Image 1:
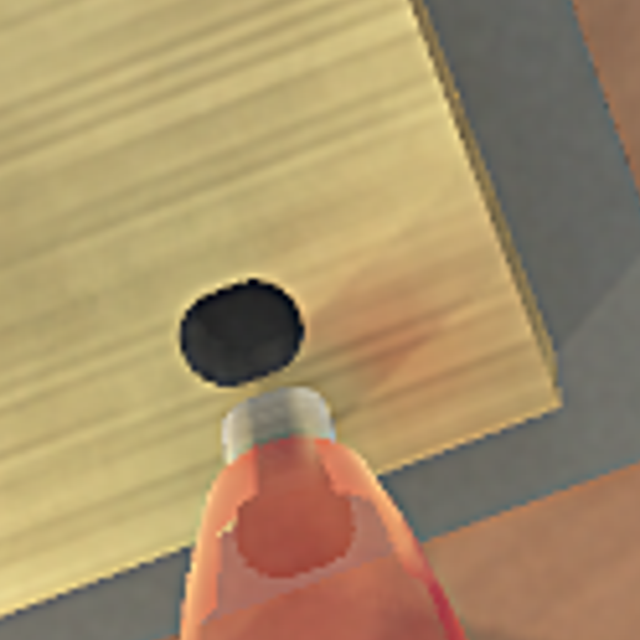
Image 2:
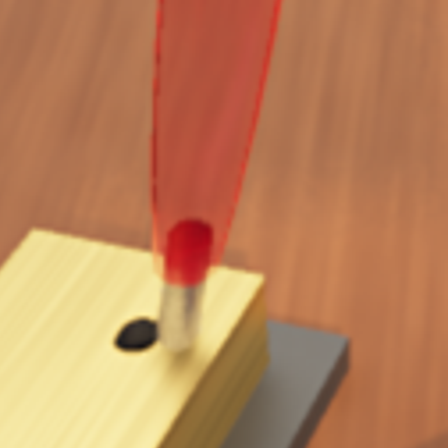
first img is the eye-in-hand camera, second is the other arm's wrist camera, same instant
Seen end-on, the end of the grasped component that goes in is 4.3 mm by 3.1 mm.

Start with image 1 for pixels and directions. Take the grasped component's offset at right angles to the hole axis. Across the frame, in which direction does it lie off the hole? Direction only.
right

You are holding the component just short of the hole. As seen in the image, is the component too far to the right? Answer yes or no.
Yes

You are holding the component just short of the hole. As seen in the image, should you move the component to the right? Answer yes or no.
No

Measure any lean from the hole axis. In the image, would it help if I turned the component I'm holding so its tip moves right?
Yes

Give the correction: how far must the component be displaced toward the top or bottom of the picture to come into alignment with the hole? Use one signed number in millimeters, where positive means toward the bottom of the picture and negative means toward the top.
-3 mm

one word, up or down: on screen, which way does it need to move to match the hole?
up

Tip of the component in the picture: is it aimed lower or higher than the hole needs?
higher

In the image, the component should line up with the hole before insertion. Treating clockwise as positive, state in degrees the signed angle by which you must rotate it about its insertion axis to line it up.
-4.1°
